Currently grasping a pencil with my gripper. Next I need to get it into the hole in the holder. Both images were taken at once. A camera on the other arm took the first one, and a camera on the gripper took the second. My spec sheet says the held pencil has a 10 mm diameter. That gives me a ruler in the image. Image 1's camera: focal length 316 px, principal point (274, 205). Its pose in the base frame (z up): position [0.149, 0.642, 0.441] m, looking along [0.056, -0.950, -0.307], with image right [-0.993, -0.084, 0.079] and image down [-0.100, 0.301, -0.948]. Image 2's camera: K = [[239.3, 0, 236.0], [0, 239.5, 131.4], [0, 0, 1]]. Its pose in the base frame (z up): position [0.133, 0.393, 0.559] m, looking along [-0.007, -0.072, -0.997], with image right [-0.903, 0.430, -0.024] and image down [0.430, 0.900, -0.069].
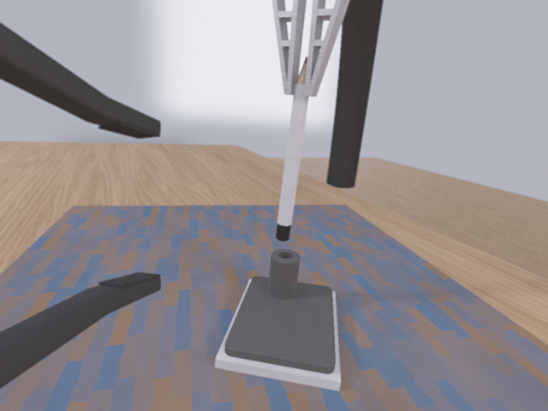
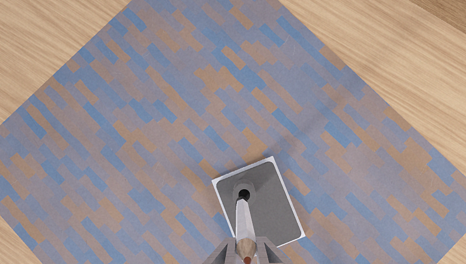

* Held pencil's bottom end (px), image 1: (282, 239)
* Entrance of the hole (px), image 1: (285, 255)
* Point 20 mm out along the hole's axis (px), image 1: (288, 230)
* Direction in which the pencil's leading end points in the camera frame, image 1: [-0.11, 0.95, 0.29]
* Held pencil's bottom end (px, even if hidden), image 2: (241, 202)
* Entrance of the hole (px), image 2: (244, 195)
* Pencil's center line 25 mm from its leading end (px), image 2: (242, 208)
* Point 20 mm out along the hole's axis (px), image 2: (244, 199)
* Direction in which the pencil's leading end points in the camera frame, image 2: [0.00, 0.10, 0.99]
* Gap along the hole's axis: 13 mm
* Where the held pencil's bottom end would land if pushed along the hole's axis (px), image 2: (241, 198)
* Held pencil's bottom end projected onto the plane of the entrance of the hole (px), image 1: (280, 255)
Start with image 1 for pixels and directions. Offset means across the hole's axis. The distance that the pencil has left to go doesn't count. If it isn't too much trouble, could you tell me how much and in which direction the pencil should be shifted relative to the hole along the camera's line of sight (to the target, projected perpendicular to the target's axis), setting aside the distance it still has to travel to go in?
2 mm away from the camera
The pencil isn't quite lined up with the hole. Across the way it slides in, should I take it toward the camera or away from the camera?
away
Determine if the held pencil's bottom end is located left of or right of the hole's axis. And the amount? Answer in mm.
Left, 4 mm
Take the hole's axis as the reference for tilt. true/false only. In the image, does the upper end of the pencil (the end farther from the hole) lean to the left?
false
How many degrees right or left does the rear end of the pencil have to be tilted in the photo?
2° left.
